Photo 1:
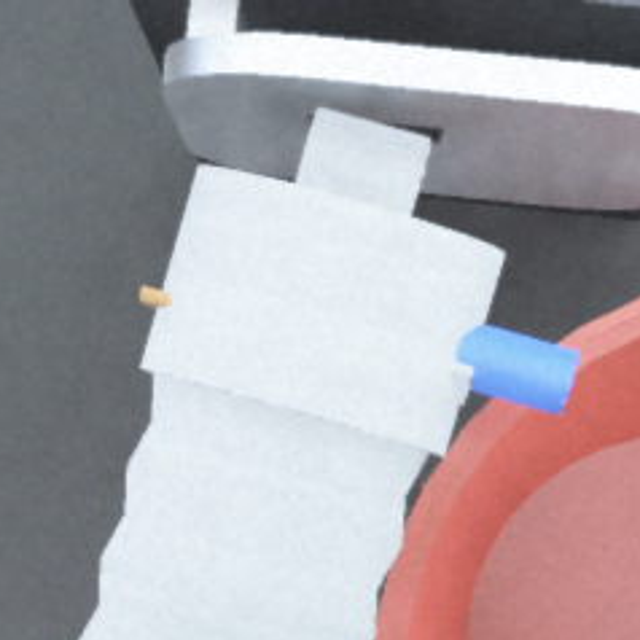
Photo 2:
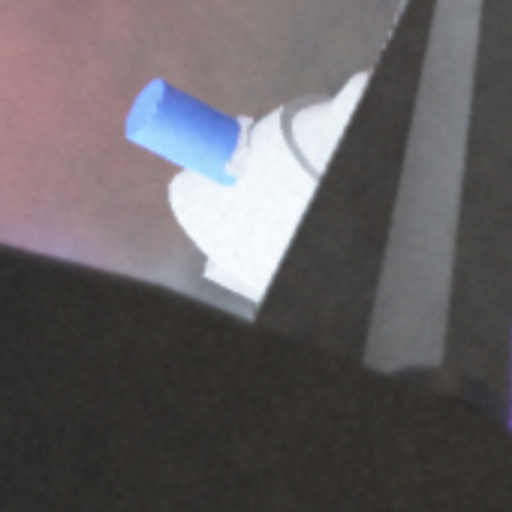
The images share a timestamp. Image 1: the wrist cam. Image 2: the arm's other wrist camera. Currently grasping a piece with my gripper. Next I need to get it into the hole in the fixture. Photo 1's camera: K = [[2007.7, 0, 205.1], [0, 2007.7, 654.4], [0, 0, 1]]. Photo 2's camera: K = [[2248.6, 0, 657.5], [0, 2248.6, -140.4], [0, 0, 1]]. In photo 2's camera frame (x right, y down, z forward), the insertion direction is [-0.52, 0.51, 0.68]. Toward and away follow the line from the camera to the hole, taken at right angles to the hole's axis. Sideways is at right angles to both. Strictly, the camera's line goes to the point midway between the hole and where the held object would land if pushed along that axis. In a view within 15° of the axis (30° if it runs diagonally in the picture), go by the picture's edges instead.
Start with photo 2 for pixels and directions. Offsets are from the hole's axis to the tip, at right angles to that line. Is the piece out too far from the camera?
No

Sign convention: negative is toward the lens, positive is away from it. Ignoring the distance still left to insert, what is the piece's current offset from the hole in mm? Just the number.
-6

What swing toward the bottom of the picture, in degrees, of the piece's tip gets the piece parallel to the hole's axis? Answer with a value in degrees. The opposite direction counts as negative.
9

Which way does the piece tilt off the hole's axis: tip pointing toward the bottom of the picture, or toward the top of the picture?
Up

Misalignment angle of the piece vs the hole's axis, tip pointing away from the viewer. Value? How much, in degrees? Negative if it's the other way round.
-4

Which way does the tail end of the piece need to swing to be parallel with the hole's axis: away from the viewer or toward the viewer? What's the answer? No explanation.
Toward
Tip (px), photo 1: [374, 128]
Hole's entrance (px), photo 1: [375, 129]
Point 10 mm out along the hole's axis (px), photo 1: [357, 274]
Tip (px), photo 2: [252, 272]
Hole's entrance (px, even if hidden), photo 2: [267, 198]
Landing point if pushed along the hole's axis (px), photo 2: [245, 278]
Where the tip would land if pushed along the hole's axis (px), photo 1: [377, 109]

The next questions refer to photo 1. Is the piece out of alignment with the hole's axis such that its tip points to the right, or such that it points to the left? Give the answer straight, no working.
Right

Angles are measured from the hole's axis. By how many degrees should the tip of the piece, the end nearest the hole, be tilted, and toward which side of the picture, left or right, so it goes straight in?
10° to the left
